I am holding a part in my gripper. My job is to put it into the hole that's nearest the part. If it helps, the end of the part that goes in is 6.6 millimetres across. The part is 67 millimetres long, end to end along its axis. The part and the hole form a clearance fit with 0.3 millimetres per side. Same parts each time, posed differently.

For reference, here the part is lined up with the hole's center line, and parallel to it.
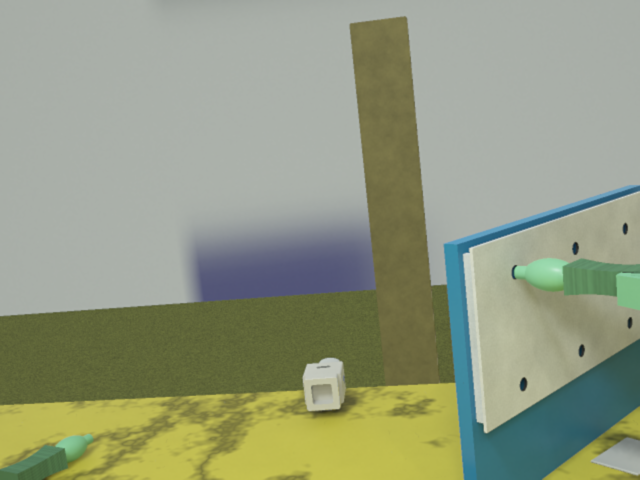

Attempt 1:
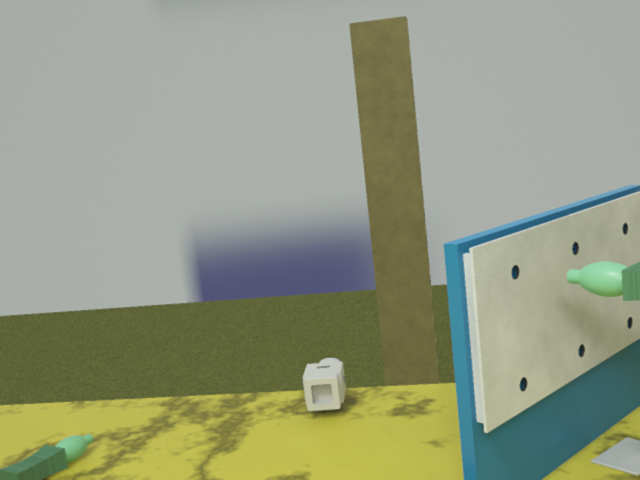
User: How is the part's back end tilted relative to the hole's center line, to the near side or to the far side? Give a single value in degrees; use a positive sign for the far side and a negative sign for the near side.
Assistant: 0
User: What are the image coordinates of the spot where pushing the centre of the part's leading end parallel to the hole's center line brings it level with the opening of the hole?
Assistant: [515, 272]
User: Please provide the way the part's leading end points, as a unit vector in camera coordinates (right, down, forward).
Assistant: [-0.70, -0.04, 0.72]
